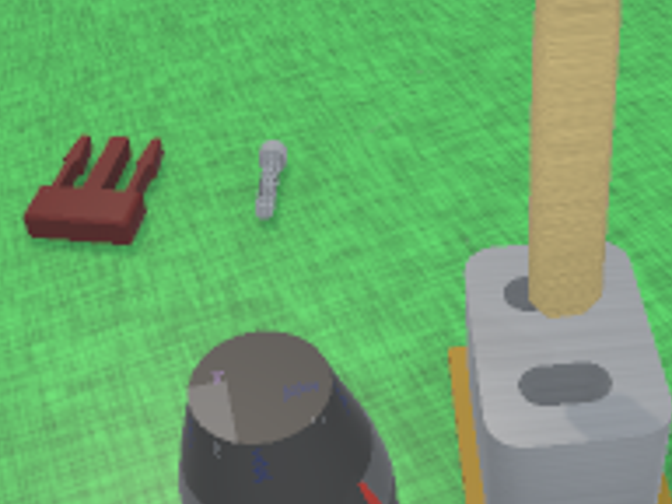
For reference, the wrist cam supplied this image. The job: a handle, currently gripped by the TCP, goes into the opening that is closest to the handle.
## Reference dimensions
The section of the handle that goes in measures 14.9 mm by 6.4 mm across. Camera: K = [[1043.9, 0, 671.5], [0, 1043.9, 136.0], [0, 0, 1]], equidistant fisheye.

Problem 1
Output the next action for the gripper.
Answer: Tilt the handle's upper end 5 degrees towards the camera, pivoting on its lower end. Roll it 6 degrees clockwise, as seen from its upper end. Move the handle 0.3 cm towards the camera. Then push it straight in.
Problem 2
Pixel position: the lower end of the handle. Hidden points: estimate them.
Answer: (565, 310)
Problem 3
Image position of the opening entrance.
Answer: (565, 383)
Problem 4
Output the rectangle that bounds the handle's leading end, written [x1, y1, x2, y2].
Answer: [543, 302, 586, 318]
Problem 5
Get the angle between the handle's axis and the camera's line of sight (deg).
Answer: 49
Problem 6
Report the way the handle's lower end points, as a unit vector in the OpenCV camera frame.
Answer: [-0.09, 0.86, 0.51]
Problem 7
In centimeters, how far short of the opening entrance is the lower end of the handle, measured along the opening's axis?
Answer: 1.9 cm
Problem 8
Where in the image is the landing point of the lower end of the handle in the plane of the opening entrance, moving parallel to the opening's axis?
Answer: (561, 371)
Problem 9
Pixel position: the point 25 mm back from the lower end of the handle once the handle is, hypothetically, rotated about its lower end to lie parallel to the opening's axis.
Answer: (570, 214)
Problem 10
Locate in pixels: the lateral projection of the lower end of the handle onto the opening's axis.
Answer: (568, 322)
